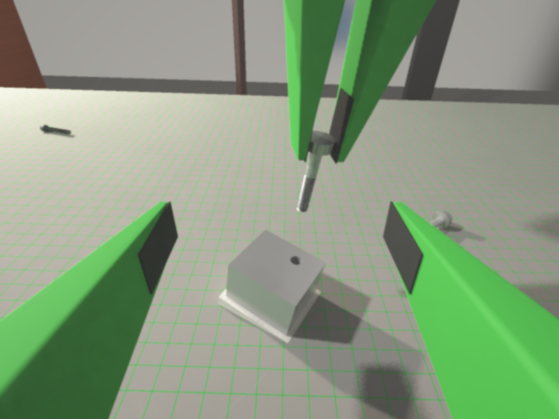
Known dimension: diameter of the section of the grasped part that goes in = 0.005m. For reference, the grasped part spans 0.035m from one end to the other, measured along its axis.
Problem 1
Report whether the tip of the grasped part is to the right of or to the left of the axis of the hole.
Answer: Left
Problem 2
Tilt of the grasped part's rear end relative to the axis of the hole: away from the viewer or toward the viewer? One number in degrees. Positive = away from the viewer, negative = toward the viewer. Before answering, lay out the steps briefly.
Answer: Tip at [302, 209]
30 mm back along its center line: [317, 150]
If it were straight, that would be at [317, 150]
The difference has a component of 0.0 px toward the viewer
At about 1.18 px/mm, that's 0.0 / 1.18 = 0.0 mm
Its rear end leans asin(0.0 / 30) = 0° that way
Final answer: 0
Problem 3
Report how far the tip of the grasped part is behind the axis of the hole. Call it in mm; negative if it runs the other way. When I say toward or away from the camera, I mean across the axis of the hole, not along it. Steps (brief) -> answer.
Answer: Tip at [302, 209], hole at [295, 260]
Gap along the axis ≈ 25.6 mm
Pushed straight in, it lands at [292, 248]
Its miss has a component of 10.7 px away from the viewer
Scale that way ≈ 1.48 px/mm
Offset = 10.7 / 1.48 = 7.2 mm
Final answer: 7.2
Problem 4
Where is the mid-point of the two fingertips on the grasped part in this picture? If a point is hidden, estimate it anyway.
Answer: [316, 155]
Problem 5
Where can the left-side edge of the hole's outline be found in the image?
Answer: [290, 258]
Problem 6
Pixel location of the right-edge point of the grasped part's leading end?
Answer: [307, 210]
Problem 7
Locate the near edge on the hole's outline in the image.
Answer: [294, 264]
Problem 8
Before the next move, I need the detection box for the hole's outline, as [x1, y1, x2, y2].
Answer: [290, 256, 301, 264]
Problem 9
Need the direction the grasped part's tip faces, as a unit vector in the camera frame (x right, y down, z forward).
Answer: [-0.15, 0.77, 0.62]
